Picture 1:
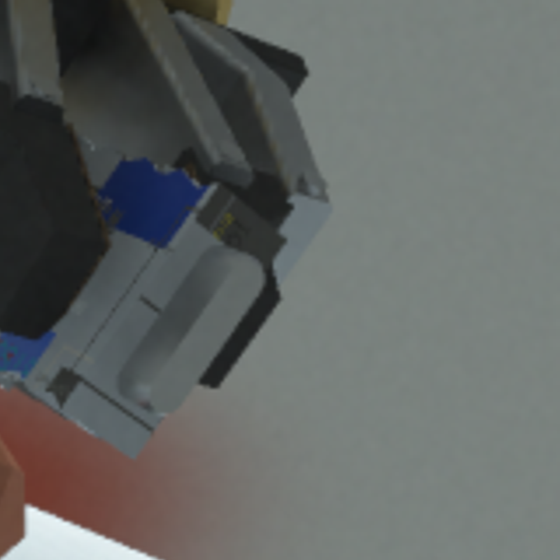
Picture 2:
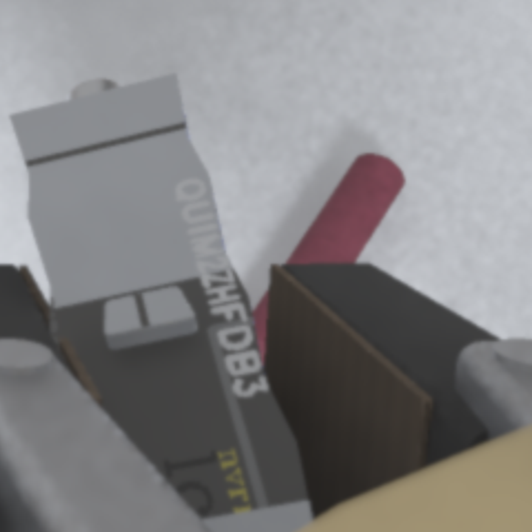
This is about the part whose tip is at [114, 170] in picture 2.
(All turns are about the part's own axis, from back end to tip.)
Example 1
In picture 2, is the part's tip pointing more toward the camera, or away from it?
away
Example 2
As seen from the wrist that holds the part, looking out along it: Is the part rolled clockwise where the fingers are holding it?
no
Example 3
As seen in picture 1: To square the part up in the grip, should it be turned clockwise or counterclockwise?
counterclockwise
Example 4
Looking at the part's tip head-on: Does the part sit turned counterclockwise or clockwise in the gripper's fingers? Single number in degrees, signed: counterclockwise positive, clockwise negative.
-19
